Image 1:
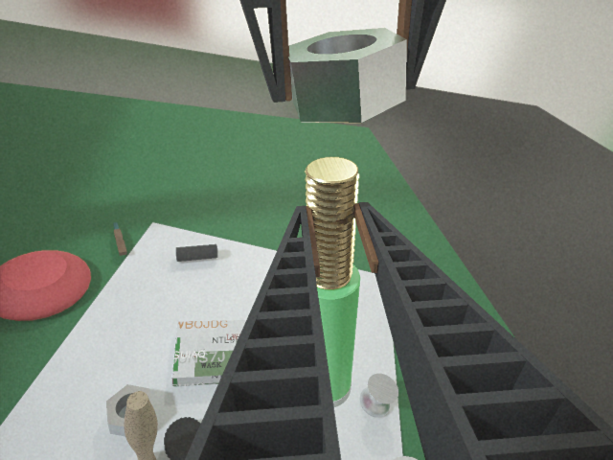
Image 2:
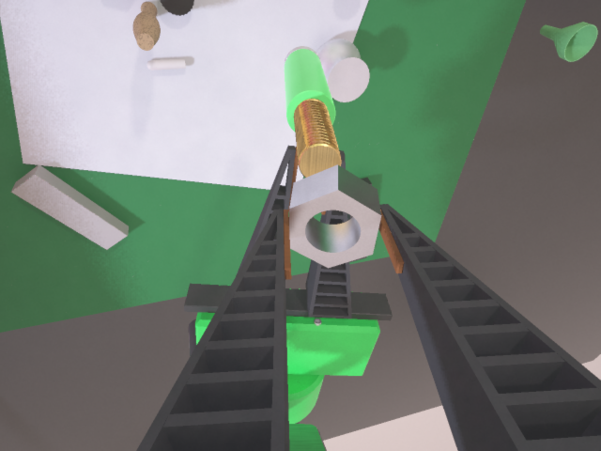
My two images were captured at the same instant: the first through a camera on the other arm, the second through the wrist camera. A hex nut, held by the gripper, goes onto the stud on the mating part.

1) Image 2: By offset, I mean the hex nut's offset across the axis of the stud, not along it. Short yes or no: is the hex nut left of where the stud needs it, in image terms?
No
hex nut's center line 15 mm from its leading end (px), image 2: [332, 228]
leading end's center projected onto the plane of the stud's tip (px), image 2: [326, 171]
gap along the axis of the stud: 25.5 mm
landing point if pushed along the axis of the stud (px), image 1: [343, 172]
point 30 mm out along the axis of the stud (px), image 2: [327, 203]
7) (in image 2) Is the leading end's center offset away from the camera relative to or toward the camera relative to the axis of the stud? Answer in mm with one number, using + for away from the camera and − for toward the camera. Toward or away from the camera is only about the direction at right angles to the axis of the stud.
4.5
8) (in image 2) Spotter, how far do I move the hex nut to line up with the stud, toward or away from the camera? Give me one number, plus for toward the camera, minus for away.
+4.5 mm
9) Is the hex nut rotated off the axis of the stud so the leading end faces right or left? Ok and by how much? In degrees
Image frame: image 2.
right, 7°
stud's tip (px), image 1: [332, 168]
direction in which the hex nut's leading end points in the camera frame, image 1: [0.14, 0.77, 0.62]
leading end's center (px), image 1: [346, 101]
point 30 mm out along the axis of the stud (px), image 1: [333, 83]
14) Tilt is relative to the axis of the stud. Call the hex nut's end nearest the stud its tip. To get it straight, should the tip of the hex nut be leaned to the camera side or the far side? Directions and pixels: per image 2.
Lean it 2° to the camera side.
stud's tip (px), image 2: [319, 164]
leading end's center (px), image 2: [332, 204]
